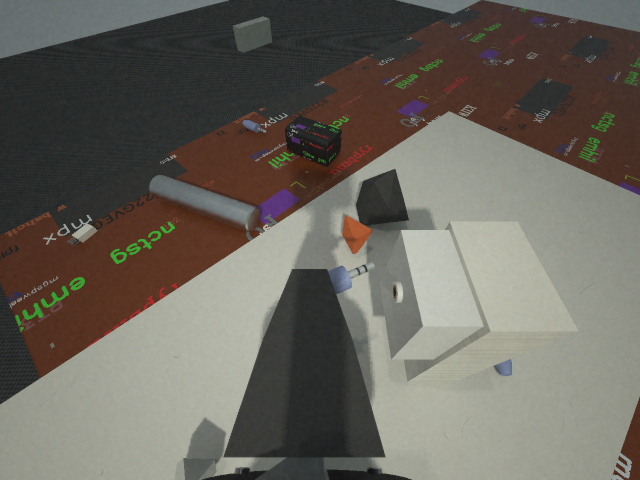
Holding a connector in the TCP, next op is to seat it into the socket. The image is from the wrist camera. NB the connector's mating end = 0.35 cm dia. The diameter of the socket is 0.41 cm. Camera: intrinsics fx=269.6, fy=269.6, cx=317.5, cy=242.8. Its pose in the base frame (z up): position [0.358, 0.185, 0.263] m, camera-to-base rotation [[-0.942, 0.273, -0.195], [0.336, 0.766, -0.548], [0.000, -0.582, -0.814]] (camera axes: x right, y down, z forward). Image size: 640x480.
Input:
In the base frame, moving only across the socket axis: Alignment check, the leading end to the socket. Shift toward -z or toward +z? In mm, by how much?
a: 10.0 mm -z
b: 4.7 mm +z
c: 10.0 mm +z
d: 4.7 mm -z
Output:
a

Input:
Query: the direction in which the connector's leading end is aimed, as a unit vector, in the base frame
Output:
[-0.99, -0.11, -0.03]

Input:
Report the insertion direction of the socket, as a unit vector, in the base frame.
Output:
[-0.94, 0.34, 0.00]

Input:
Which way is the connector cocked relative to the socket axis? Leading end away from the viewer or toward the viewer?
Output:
away

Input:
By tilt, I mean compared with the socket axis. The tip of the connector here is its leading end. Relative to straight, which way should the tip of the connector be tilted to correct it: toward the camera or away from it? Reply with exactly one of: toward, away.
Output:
toward

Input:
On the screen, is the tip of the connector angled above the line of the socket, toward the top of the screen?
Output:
Yes

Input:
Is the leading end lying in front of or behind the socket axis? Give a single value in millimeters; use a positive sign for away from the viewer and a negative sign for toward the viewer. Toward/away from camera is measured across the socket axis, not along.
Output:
-4.9

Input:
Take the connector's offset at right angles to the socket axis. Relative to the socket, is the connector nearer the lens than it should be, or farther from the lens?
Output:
Nearer

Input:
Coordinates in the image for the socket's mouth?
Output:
[394, 291]

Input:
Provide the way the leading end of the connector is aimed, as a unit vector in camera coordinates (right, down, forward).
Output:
[0.90, -0.34, 0.28]

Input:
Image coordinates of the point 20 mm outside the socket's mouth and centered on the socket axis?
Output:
[350, 291]

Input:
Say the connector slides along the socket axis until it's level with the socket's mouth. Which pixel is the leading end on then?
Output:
[396, 264]

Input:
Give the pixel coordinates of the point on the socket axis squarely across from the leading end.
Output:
[371, 291]
